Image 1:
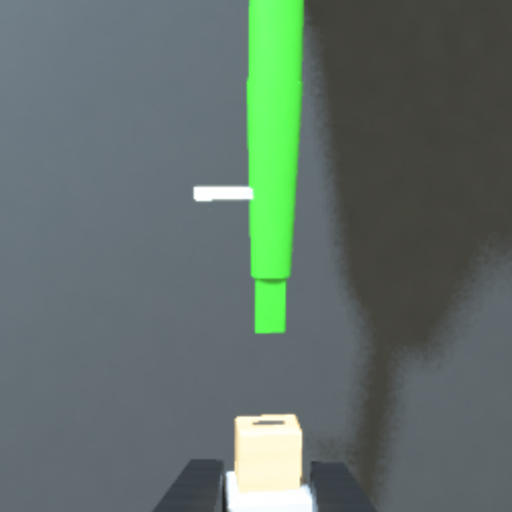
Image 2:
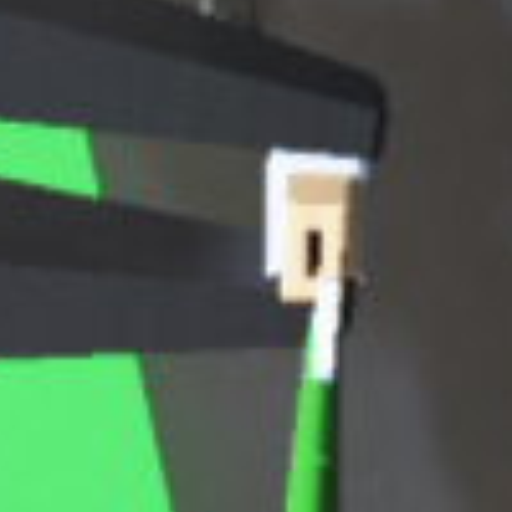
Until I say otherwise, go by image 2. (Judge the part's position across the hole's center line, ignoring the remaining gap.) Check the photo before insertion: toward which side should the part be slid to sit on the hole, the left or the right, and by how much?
The left, 1.2 mm
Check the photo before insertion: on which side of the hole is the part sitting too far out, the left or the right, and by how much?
The right, 1.2 mm
